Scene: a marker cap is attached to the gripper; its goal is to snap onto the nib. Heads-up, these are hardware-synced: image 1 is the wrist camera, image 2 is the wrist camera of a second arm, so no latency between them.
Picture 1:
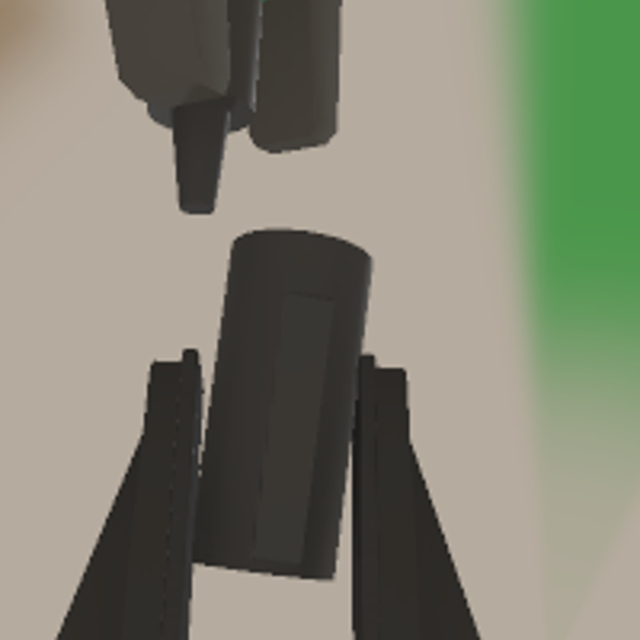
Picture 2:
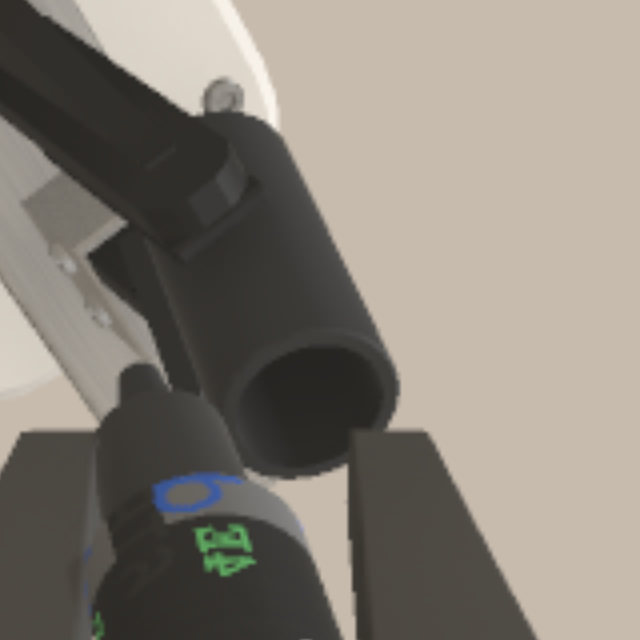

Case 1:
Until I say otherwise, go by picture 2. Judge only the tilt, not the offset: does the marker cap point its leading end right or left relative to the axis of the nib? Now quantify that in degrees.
right, 1°
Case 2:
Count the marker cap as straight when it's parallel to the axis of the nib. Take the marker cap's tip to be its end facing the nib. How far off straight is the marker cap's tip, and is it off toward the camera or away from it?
6°, away from the camera
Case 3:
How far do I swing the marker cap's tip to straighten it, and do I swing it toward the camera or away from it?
6°, toward the camera
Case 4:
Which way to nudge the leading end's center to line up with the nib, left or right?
left
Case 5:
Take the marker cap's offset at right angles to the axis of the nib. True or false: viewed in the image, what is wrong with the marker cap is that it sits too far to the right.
True
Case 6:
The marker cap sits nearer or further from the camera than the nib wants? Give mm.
Further, 8.7 mm.
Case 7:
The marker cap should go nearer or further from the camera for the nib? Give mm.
Nearer, 8.7 mm.
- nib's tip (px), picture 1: (196, 209)
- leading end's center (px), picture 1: (302, 252)
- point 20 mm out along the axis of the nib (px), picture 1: (189, 409)
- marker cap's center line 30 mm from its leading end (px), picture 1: (266, 524)
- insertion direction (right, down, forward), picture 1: [0.03, -0.99, 0.12]
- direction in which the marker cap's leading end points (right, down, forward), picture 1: [0.13, -0.98, 0.12]
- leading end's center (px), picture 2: (309, 407)
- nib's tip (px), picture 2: (139, 381)
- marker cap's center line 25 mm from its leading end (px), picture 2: (238, 242)
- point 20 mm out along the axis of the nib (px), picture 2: (104, 261)
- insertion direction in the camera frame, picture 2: [0.18, 0.60, -0.78]
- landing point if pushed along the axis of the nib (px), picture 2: (312, 413)
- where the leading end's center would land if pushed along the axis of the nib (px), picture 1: (302, 244)
